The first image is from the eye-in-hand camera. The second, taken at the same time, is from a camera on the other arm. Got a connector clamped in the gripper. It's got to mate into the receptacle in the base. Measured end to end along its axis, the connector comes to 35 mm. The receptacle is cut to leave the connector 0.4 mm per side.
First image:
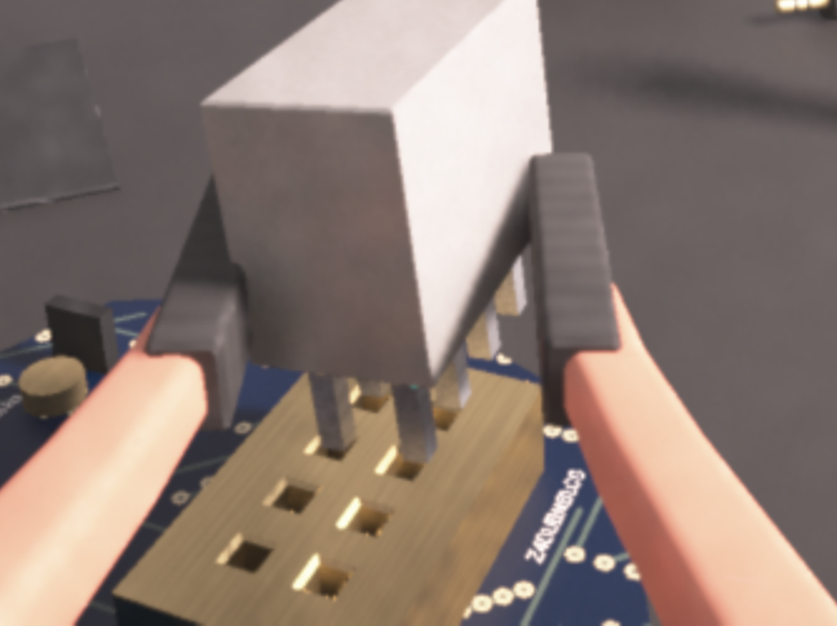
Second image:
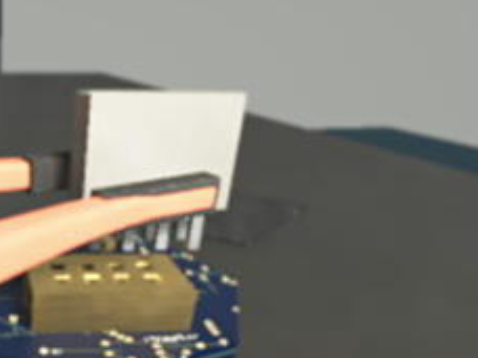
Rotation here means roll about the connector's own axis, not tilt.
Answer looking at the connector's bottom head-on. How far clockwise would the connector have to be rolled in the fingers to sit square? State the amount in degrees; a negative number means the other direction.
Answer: 21

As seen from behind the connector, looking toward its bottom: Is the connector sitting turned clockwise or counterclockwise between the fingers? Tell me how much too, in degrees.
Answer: Clockwise, 21 deg

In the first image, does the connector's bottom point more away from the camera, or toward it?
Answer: Away

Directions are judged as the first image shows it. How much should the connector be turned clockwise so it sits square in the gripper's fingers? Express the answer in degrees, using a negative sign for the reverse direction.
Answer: -21
